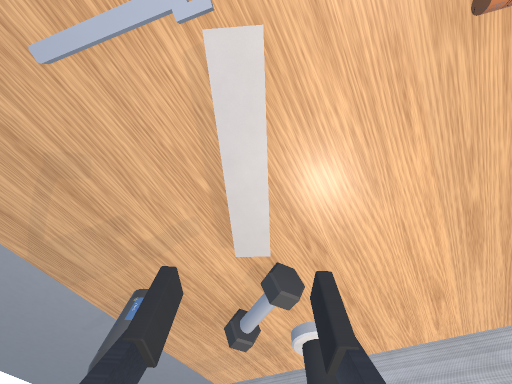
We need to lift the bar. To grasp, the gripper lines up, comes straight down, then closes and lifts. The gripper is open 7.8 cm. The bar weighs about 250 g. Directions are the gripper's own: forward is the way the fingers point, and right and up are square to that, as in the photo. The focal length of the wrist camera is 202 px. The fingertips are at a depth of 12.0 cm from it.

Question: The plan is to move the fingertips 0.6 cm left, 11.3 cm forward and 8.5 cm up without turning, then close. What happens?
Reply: It's held firmly, and lifts cleanly.

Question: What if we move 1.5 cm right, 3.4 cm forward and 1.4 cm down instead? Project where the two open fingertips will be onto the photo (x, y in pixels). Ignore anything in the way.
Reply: [218, 255] and [319, 258]

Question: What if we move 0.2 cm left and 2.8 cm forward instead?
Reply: [191, 247] and [300, 250]

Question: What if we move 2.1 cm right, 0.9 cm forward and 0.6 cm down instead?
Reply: [218, 275] and [340, 279]

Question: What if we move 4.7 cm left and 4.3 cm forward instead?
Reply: [141, 231] and [239, 233]
